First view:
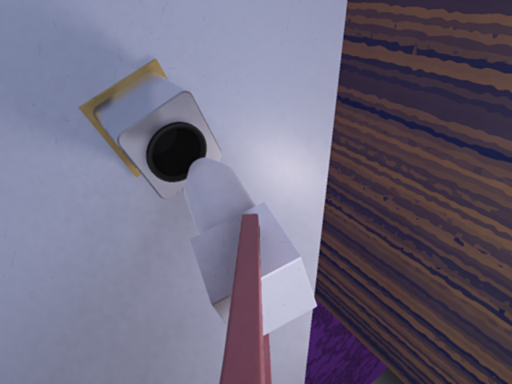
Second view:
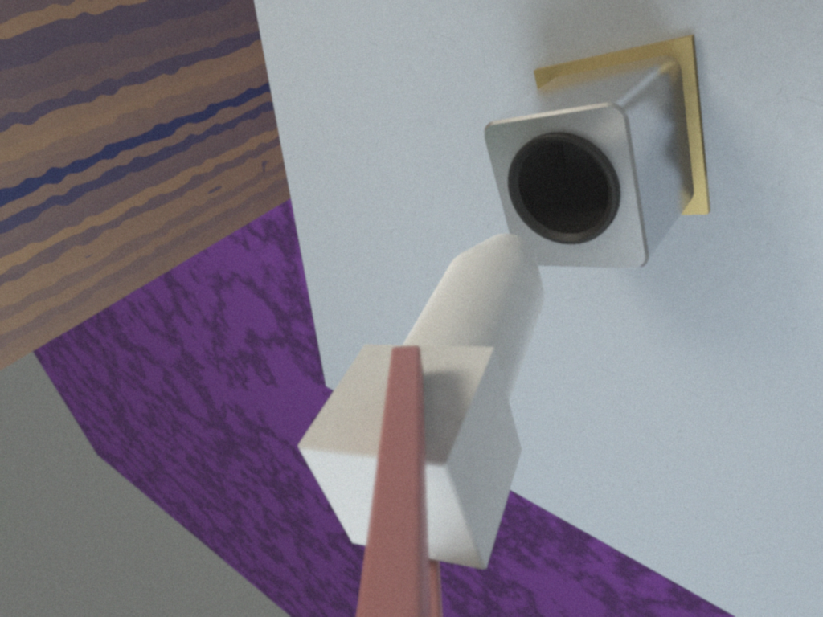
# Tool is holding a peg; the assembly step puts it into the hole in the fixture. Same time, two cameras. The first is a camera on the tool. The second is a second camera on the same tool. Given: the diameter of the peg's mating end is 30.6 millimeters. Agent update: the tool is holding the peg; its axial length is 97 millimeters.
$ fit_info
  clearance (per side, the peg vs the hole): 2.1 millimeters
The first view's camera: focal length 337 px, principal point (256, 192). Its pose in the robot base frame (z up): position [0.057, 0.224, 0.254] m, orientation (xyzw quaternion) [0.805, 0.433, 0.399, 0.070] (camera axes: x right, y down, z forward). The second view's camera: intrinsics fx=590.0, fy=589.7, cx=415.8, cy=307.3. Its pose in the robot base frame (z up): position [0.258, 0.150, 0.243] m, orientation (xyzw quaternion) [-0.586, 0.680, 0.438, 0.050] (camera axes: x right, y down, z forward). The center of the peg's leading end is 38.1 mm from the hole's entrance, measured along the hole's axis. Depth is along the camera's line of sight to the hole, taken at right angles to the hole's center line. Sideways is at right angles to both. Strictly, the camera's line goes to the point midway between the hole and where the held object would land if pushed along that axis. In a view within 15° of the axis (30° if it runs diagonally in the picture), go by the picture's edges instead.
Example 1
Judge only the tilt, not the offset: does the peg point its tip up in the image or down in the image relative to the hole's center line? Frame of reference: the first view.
up
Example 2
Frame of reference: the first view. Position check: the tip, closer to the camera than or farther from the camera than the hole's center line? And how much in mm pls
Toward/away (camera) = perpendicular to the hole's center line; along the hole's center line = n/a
closer, 5 mm
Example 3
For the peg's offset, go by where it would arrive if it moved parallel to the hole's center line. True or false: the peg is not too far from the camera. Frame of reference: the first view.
True
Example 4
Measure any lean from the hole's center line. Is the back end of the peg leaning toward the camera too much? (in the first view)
Yes
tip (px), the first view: (204, 171)
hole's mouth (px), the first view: (178, 154)
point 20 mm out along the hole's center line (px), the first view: (192, 166)
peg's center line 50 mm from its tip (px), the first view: (230, 225)
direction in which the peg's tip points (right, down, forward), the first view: [-0.36, -0.55, 0.76]
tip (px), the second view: (508, 257)
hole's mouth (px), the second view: (559, 192)
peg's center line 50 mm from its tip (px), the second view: (461, 359)
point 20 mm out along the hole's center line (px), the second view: (533, 217)
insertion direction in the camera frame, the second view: [0.58, -0.54, 0.61]
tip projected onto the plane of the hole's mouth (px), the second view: (559, 207)
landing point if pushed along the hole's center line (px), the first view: (176, 147)
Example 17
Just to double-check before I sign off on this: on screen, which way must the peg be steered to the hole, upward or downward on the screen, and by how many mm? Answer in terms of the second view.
Upward, 4 mm
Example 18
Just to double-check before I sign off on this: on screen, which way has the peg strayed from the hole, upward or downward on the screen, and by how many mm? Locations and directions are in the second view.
Downward, 4 mm
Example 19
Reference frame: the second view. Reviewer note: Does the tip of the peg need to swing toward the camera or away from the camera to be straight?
The tip needs to swing 8.7° toward the camera.
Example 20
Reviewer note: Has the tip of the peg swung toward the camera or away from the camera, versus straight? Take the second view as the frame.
The tip has swung 8.7° away from the camera.
